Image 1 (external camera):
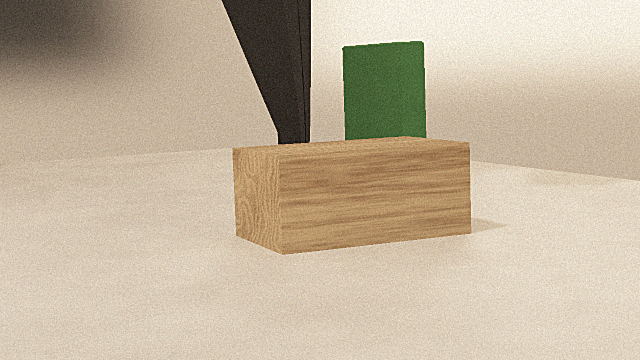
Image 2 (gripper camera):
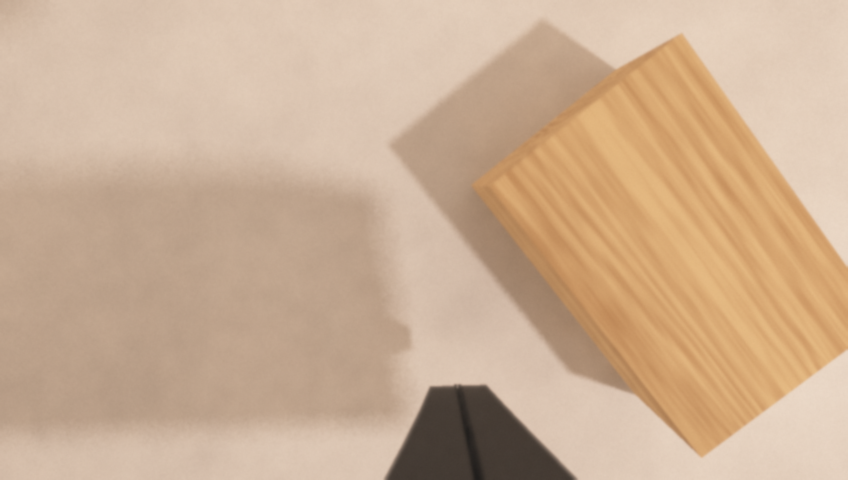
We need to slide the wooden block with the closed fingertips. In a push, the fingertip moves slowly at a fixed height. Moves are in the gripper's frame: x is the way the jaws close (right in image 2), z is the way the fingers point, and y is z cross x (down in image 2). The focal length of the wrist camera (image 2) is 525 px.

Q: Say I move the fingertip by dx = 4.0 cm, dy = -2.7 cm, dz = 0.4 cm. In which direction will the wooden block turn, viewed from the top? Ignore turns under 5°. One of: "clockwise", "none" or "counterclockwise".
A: none

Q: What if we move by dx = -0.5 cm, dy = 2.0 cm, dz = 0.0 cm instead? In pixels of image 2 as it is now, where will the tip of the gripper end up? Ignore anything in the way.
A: (436, 462)

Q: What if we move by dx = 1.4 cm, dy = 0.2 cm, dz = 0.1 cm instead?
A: (513, 396)

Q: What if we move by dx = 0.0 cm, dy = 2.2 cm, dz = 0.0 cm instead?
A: (457, 468)
